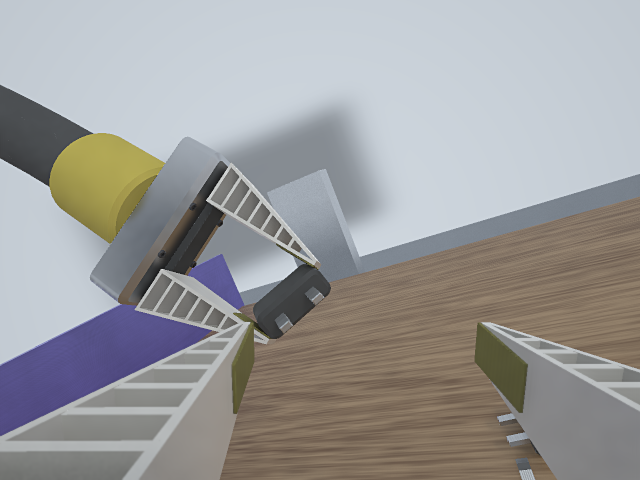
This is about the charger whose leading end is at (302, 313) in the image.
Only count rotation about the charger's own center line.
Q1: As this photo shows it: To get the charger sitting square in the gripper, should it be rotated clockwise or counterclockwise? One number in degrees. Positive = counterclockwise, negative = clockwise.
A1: 18
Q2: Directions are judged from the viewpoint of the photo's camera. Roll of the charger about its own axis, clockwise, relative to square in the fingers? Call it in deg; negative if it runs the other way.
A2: 18
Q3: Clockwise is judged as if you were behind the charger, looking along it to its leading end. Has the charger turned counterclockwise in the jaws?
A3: yes
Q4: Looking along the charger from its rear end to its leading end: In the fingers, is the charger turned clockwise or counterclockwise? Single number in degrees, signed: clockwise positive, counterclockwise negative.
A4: -18
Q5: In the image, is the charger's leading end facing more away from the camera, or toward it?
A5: toward
